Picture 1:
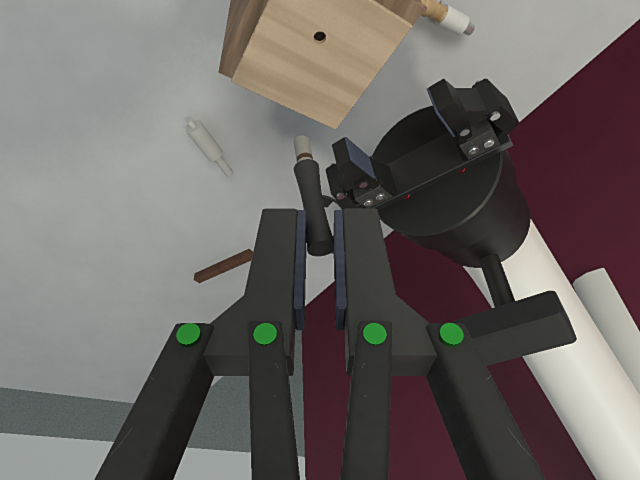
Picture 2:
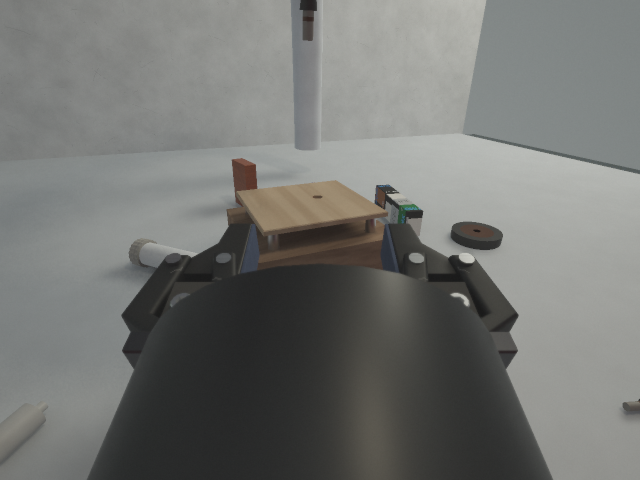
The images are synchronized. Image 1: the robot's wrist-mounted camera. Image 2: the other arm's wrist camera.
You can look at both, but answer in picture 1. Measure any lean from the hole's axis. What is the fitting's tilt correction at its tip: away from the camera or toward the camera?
The tip needs 5° away from the camera.
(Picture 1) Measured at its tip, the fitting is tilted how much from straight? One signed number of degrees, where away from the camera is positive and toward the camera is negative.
-5°
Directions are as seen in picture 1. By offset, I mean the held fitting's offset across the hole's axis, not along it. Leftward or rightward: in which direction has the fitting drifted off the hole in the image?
Leftward
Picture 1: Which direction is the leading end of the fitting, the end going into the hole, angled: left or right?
left
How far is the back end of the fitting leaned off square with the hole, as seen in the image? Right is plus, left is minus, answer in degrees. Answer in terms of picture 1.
6°
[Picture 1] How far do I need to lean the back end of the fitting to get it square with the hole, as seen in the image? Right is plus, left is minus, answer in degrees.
-6°
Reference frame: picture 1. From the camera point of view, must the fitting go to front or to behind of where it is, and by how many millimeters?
To behind, 4.4 mm
